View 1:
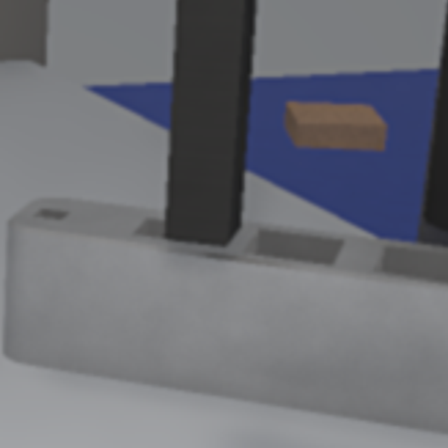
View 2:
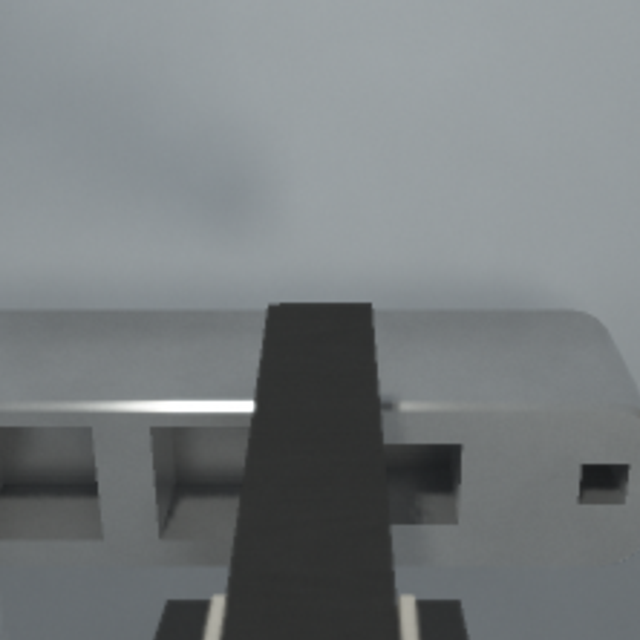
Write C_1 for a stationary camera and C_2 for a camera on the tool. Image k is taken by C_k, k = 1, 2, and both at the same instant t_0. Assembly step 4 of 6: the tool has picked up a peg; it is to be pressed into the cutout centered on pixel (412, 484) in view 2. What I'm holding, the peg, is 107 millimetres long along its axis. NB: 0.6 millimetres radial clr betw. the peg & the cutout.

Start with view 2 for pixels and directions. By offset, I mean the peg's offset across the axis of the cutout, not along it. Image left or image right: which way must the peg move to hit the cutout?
Image right

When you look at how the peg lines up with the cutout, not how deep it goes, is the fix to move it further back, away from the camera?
Yes

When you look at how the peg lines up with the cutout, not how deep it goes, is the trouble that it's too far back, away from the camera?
No

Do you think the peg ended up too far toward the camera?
Yes
